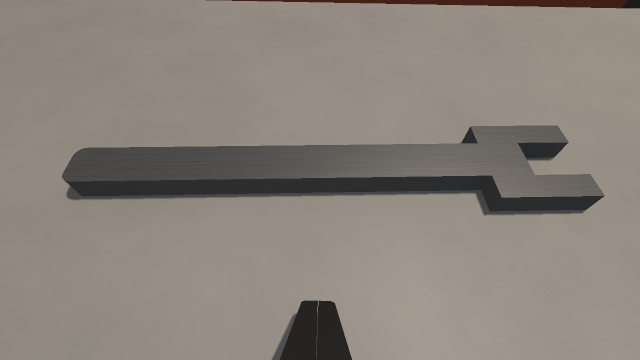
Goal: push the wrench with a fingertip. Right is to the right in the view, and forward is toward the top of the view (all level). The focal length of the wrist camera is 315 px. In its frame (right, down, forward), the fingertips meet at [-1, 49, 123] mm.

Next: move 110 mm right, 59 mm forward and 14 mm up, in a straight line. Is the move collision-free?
Yes.
